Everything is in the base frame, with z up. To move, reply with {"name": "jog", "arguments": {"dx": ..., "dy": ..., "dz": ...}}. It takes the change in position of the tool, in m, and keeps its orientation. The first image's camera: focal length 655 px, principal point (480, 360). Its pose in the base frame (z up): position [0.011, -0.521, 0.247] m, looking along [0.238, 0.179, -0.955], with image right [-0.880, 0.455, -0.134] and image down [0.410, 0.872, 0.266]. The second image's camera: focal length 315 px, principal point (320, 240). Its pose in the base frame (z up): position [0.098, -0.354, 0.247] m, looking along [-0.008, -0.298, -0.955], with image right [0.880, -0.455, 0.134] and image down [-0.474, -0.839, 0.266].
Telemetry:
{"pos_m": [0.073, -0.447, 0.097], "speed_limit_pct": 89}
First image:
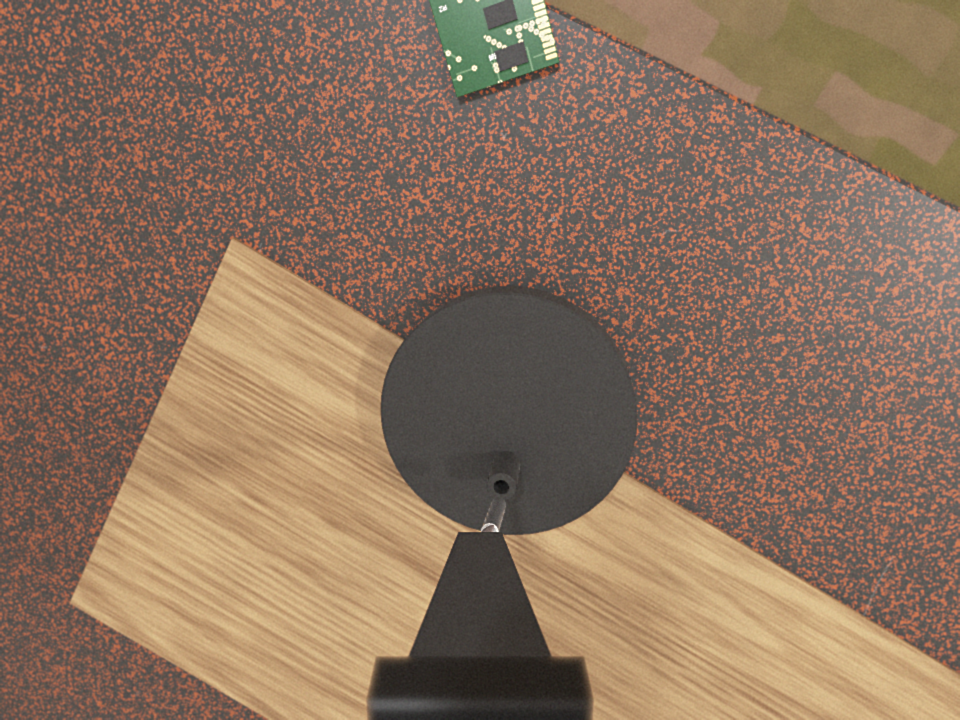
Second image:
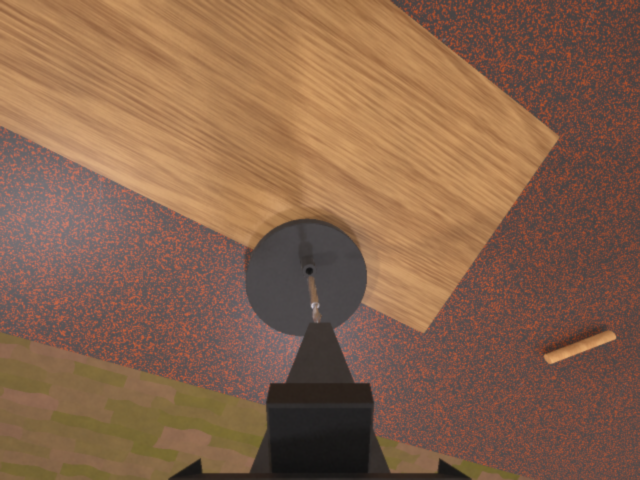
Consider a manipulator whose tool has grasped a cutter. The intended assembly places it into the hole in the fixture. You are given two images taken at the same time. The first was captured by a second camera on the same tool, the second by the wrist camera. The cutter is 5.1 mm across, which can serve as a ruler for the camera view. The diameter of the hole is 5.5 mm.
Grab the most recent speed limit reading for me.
89%
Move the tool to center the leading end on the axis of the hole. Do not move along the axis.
{"name": "jog", "arguments": {"dx": 0.001, "dy": 0.000, "dz": 0.000}}
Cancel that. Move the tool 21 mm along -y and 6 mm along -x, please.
{"name": "jog", "arguments": {"dx": -0.006, "dy": -0.021, "dz": 0.000}}
